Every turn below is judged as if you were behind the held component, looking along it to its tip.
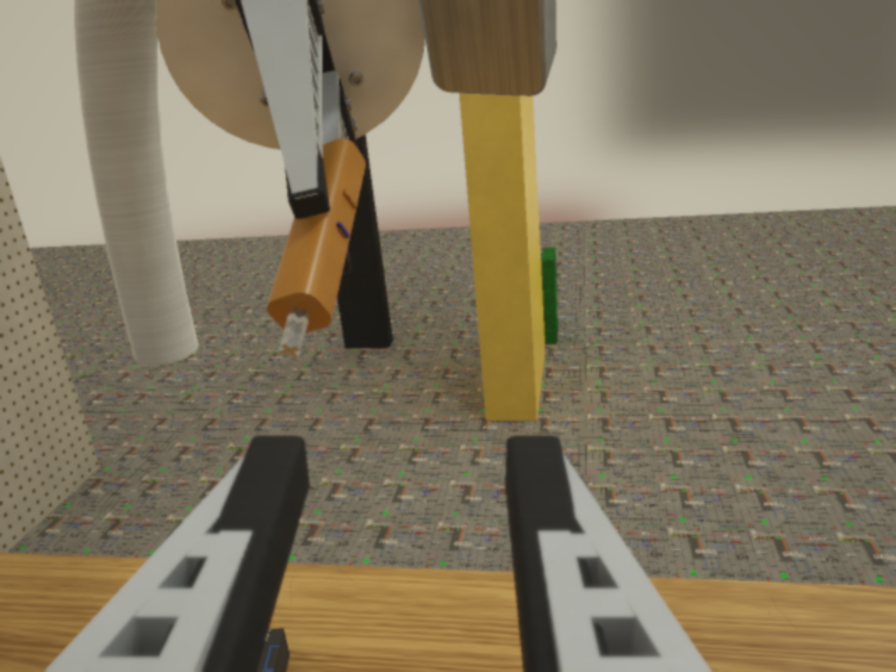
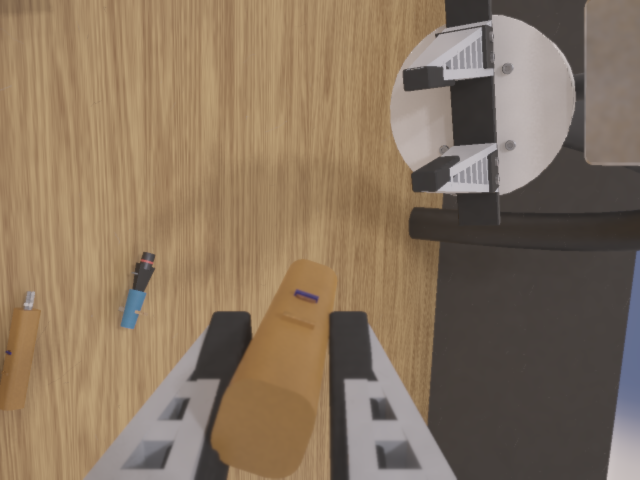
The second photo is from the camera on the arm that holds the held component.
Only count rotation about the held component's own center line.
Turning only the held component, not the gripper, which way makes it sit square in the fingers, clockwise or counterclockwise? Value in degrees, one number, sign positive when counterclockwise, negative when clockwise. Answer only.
+18.0

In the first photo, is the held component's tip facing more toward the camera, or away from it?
Toward
